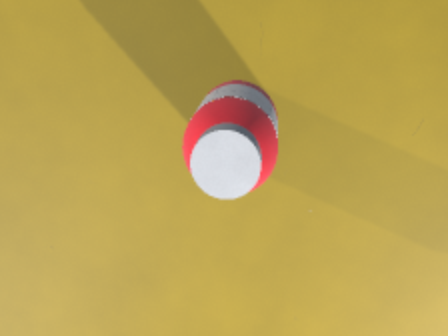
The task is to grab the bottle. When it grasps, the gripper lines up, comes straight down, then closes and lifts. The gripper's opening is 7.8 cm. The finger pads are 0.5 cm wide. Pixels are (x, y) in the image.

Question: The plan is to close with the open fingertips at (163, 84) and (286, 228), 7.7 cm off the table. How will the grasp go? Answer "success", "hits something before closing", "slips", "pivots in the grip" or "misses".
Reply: success
